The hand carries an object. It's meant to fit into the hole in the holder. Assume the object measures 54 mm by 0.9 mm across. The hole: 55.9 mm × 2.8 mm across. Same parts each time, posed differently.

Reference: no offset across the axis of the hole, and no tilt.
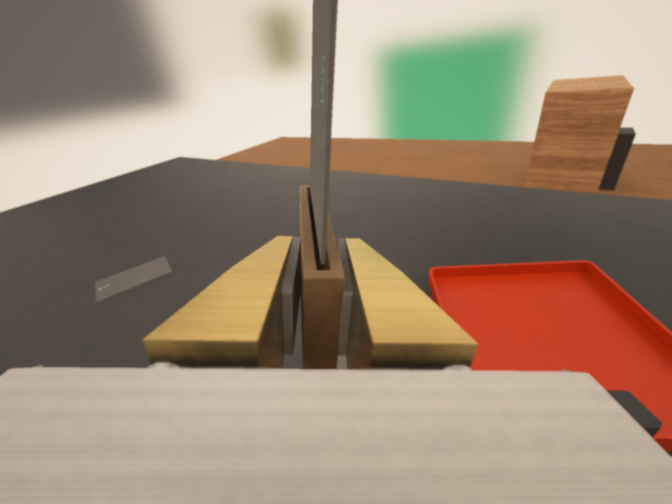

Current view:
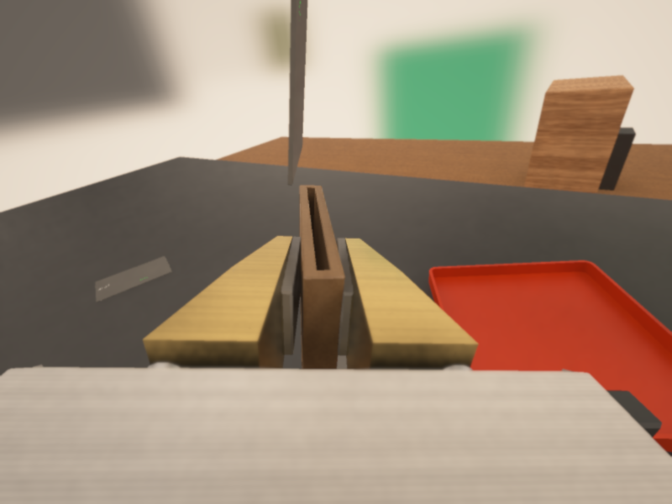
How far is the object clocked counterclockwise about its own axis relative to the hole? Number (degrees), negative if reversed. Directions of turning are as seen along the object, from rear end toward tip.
-3

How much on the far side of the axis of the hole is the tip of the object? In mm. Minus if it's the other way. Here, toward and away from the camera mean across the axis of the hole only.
+6
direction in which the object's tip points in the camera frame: [-0.09, 0.89, 0.45]

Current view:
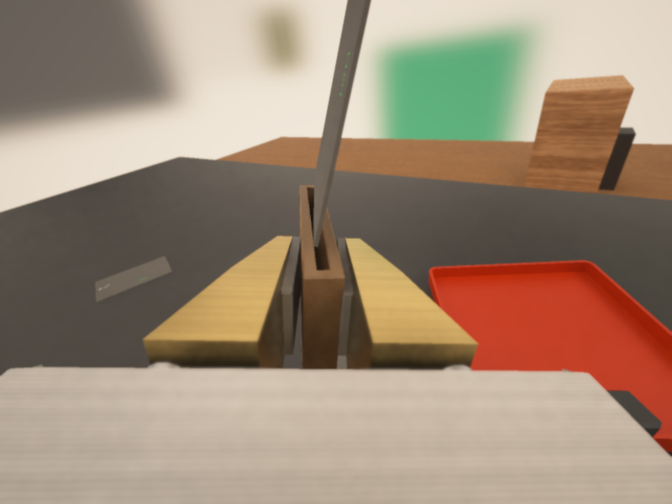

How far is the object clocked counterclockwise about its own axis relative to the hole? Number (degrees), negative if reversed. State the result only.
-3

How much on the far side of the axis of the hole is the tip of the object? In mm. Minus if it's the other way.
+4
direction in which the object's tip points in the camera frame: [-0.22, 0.86, 0.46]

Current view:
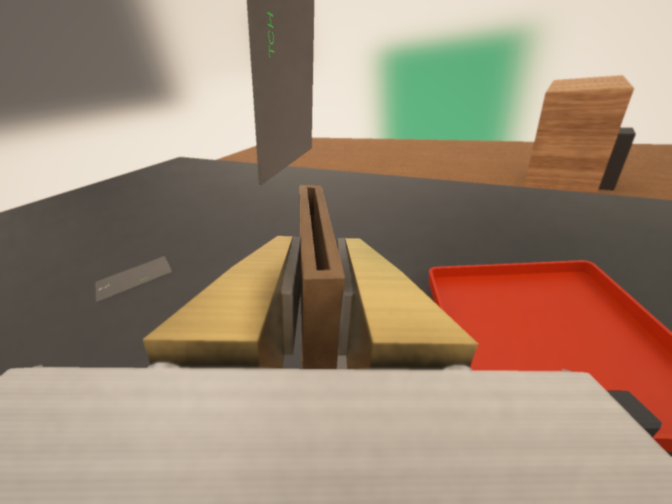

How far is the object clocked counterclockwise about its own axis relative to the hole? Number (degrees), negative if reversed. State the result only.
-16

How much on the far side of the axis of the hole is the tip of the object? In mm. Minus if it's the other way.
+23
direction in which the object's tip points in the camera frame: [-0.06, 0.87, 0.48]

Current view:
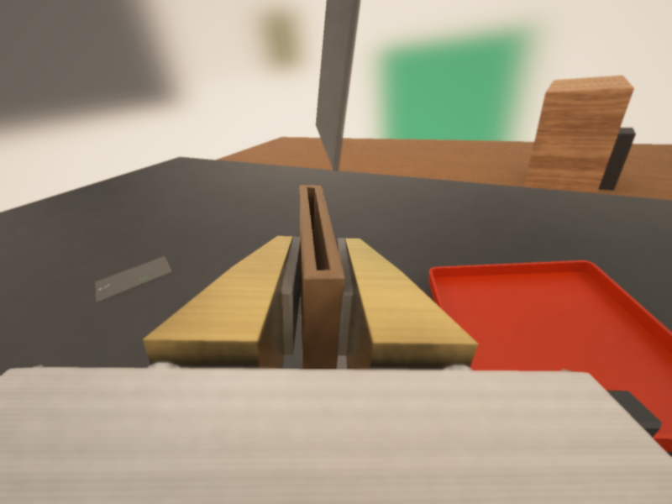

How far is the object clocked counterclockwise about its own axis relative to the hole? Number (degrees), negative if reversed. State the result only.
-1

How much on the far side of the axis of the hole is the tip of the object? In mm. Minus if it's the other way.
-10
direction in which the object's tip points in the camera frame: [-0.13, 0.87, 0.47]

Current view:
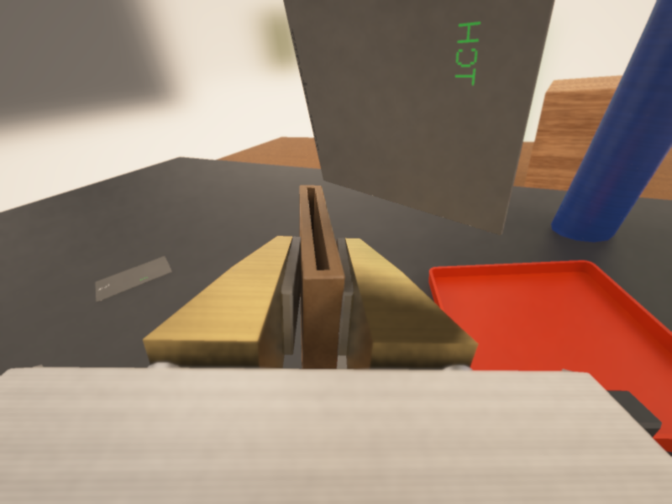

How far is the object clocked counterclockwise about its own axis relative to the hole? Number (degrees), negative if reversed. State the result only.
+38

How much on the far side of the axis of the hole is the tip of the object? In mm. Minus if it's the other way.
-2
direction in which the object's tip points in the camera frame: [0.18, 0.75, 0.64]

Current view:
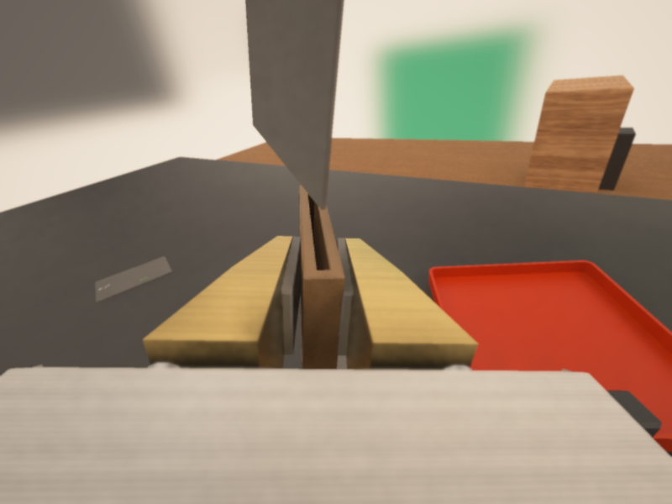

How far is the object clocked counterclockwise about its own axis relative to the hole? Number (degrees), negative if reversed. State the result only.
+18

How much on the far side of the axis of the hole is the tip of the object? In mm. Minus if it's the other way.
-6
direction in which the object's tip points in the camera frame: [-0.10, 0.81, 0.58]

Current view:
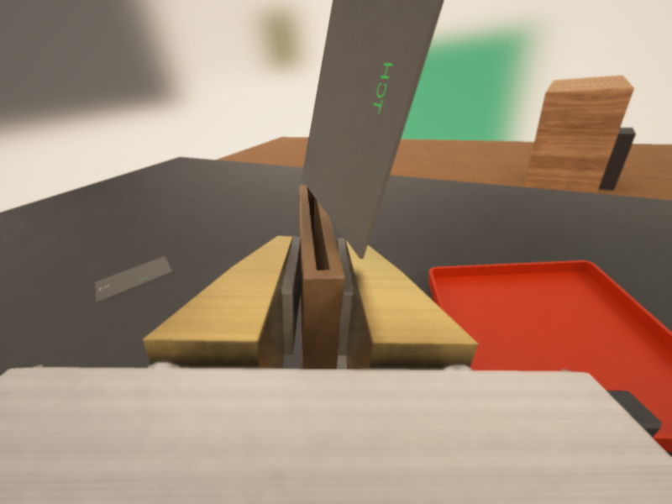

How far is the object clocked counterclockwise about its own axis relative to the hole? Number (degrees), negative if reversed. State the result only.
+13

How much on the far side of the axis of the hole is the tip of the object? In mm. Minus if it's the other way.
+2
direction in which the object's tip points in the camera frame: [-0.22, 0.86, 0.46]
